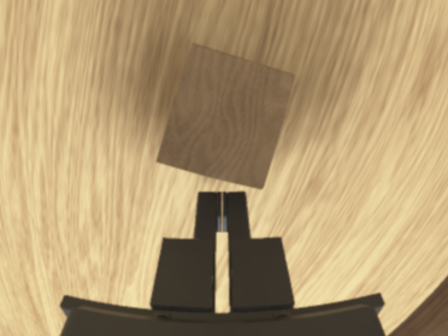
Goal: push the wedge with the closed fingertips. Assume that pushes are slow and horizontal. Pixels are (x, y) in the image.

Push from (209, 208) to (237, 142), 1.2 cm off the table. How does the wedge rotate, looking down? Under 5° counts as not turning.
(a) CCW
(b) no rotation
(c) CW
a
